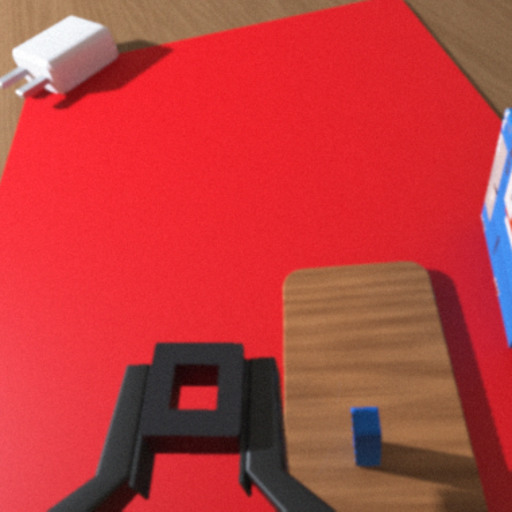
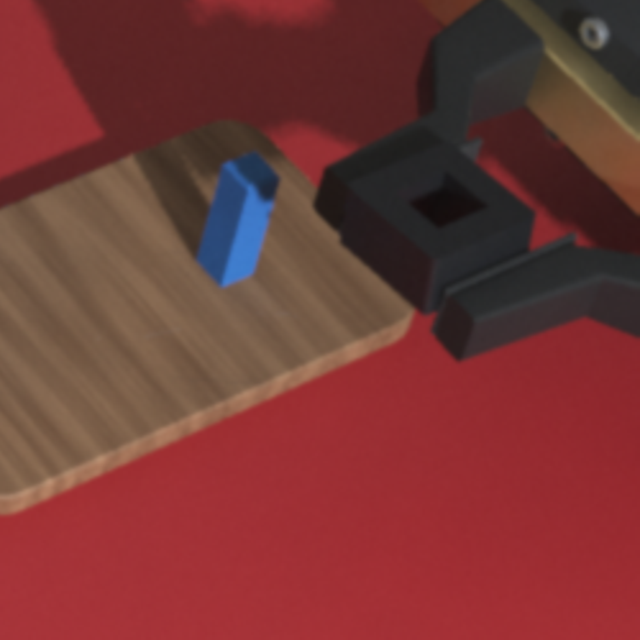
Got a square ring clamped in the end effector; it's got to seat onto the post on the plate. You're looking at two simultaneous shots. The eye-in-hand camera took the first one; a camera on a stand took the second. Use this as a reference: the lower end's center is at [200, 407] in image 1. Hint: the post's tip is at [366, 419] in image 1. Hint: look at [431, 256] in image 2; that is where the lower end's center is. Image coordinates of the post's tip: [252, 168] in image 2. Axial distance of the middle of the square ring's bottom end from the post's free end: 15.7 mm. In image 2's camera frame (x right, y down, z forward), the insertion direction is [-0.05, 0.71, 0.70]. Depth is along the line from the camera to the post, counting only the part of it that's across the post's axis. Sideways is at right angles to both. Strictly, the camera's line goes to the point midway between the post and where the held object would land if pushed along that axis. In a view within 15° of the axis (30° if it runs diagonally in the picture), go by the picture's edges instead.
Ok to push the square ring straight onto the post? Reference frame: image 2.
Not yet. Swing the square ring's rear end 6° right and 5° to the near side, pivoting on its lower end. Move the square ring 30.2 mm left and 22.8 mm to the far side. Then slide it straight on.
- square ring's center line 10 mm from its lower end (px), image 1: [195, 388]
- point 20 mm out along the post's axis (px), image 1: [365, 385]
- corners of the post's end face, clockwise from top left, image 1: [353, 409], [375, 408], [378, 430], [356, 431]
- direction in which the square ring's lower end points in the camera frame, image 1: [0.00, 0.70, 0.71]
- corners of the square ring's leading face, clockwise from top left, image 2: [336, 242], [438, 197], [527, 272], [424, 318]
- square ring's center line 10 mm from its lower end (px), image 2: [440, 207]
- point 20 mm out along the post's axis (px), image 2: [276, 81]
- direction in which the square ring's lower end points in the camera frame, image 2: [0.02, 0.79, 0.61]
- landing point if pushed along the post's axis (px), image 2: [408, 323]
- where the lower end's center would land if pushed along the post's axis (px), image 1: [214, 432]
